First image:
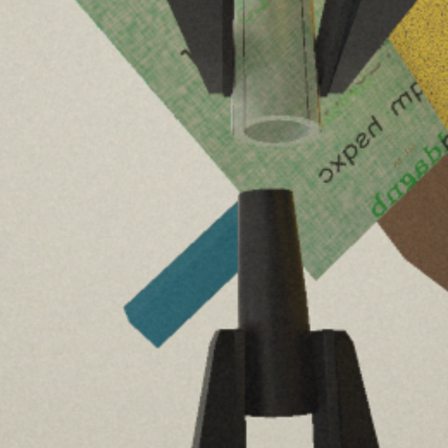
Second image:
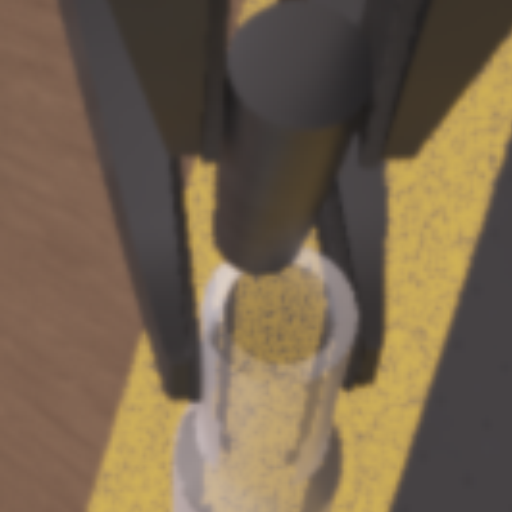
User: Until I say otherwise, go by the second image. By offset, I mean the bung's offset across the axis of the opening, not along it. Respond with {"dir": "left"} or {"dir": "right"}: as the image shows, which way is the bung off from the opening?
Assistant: {"dir": "left"}

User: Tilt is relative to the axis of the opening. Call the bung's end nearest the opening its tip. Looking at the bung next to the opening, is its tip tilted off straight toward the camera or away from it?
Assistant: Its tip is tilted off away from the camera.

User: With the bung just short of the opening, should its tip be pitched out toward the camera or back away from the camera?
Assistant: Out toward the camera

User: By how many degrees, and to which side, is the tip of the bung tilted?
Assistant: 3° to the left

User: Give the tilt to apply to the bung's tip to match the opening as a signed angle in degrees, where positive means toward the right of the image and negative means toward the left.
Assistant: +3°

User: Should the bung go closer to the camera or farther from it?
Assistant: Closer

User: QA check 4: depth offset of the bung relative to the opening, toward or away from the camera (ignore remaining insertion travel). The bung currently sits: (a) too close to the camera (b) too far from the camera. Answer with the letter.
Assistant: b
